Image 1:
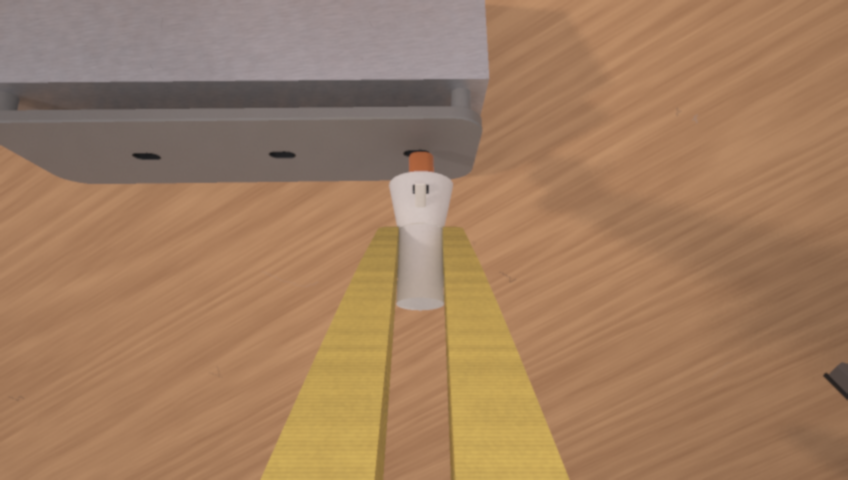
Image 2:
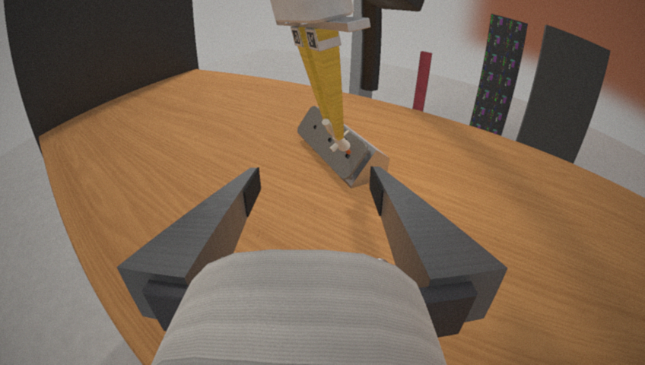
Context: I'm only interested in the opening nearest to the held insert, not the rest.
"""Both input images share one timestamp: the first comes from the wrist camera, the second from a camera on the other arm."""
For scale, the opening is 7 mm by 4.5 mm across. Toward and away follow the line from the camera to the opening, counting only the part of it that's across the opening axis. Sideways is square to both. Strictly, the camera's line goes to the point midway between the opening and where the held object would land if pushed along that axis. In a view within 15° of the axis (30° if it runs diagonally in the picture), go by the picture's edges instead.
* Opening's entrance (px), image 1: (416, 153)
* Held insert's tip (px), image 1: (421, 157)
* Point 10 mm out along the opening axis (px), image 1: (416, 186)
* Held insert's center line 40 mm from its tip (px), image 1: (420, 287)
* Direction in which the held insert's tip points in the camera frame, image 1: [0.00, -0.83, 0.55]
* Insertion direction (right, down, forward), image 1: [-0.02, -0.97, 0.26]
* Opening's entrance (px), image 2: (347, 155)
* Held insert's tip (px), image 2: (348, 152)
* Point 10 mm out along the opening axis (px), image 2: (340, 152)
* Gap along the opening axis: 3.0 mm
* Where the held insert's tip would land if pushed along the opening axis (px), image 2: (350, 153)
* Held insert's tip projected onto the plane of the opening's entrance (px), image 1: (421, 147)
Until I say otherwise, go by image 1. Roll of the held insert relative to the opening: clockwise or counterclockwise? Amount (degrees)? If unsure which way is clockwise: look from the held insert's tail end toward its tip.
Counterclockwise, 0.8 degrees
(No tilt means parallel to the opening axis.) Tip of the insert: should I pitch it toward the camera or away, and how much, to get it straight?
Toward, 18.5°
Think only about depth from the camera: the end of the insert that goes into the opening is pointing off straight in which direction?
Away from the camera
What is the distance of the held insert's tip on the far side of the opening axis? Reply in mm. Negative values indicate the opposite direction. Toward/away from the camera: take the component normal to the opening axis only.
-4.1
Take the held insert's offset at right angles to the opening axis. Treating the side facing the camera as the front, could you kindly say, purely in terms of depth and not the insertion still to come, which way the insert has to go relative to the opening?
Toward the back
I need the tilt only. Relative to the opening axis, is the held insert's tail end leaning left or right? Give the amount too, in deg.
Left, 1.3 degrees
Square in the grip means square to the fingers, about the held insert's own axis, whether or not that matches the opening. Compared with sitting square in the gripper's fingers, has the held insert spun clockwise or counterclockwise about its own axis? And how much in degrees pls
0.0 degrees
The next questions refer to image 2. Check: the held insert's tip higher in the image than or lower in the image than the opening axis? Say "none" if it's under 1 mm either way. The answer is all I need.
Higher
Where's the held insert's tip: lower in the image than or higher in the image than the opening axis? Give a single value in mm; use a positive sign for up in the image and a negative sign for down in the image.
3.8
